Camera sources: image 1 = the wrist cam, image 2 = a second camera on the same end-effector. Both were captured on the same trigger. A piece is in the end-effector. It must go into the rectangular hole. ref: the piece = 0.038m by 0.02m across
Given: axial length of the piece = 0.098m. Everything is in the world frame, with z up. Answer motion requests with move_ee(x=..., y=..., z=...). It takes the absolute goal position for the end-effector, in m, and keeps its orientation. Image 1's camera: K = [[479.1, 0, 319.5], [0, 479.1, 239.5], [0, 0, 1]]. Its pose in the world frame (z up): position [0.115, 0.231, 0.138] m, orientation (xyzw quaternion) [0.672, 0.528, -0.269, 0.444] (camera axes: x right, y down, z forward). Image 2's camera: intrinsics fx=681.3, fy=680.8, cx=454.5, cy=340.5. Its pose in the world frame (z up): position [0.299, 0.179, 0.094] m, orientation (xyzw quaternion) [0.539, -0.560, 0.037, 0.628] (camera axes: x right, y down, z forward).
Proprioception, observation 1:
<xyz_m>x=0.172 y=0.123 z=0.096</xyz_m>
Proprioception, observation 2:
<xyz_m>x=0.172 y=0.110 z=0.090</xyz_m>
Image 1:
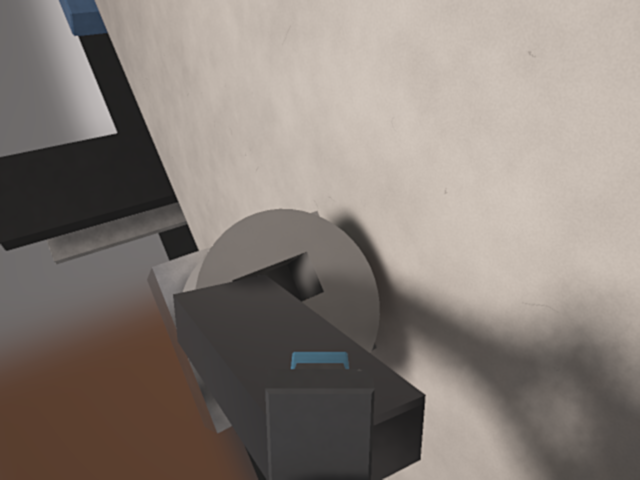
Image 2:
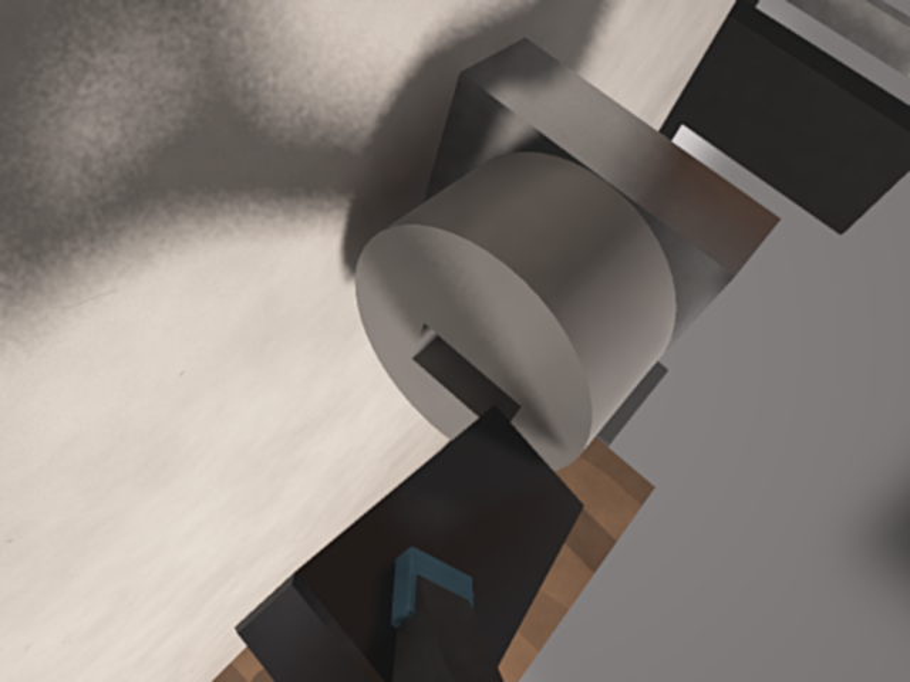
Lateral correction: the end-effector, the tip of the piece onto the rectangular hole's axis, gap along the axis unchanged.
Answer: move_ee(x=0.173, y=0.110, z=0.060)
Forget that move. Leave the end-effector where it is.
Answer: move_ee(x=0.172, y=0.110, z=0.090)
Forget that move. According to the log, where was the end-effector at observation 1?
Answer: x=0.172 y=0.123 z=0.096
